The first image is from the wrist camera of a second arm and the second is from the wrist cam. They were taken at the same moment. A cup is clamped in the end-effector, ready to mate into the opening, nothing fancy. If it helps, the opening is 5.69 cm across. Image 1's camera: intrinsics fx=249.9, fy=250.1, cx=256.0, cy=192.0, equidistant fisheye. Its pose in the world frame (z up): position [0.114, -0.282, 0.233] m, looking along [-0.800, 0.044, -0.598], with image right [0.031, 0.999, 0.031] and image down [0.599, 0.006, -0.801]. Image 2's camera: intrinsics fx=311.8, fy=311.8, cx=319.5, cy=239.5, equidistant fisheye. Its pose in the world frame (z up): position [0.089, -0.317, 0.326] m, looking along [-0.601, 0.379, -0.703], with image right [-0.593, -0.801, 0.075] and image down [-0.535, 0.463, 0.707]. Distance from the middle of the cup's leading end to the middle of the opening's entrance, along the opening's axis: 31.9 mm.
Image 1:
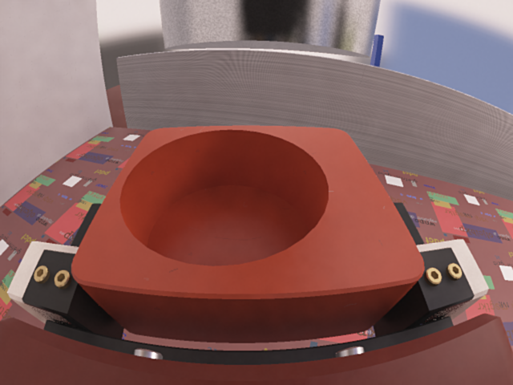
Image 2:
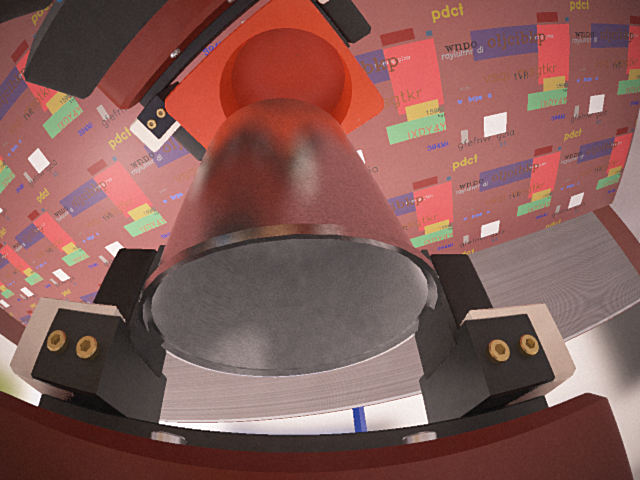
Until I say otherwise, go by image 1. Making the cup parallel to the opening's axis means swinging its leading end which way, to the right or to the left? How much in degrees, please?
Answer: Right, 1°

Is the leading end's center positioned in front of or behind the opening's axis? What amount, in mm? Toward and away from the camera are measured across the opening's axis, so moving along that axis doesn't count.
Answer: Behind, 13.2 mm

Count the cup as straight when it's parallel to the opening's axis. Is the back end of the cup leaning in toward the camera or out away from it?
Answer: away
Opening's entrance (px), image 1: [222, 175]
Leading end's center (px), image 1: [267, 46]
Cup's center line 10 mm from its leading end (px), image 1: [269, 10]
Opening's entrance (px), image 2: [285, 93]
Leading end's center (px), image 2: [279, 164]
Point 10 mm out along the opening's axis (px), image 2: [283, 99]
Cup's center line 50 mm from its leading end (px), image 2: [288, 281]
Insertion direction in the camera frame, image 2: [-0.05, -0.67, 0.74]
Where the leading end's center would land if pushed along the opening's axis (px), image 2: [283, 130]
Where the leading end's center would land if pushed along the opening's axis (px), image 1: [263, 150]

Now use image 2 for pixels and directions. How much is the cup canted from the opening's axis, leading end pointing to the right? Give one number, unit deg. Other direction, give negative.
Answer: -6

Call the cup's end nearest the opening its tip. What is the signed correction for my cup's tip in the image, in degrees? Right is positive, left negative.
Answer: 6°
